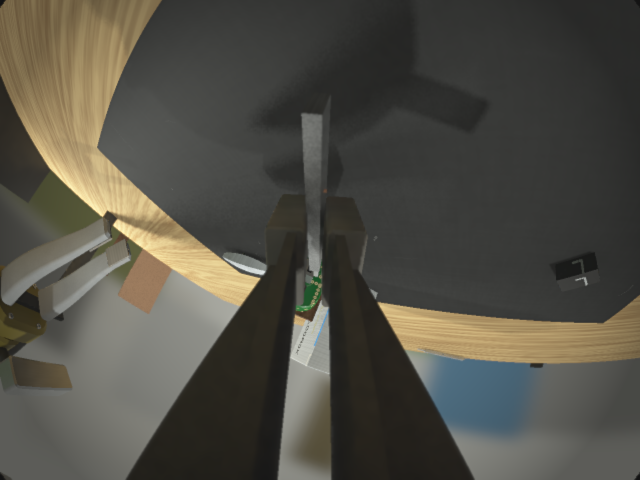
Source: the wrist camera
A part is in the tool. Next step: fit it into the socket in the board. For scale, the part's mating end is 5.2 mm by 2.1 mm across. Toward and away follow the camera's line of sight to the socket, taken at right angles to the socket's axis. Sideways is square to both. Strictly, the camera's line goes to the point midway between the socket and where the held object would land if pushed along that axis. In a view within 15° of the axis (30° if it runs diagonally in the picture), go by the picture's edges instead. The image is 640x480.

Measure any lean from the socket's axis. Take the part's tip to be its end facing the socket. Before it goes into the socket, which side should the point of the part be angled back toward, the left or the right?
It should be angled back toward the left.

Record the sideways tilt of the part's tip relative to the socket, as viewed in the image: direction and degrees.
Right, 9.7°

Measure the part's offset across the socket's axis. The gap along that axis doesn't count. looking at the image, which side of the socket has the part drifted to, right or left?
right

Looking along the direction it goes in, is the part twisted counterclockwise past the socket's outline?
Yes.

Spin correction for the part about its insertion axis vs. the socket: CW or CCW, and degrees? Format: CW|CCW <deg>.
CW 9.9

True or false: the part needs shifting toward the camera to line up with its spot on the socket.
False

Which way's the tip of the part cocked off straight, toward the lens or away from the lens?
Toward

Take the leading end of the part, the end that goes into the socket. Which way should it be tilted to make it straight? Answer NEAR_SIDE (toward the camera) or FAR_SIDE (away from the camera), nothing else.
FAR_SIDE

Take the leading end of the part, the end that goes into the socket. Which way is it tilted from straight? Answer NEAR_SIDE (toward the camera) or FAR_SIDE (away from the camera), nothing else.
NEAR_SIDE
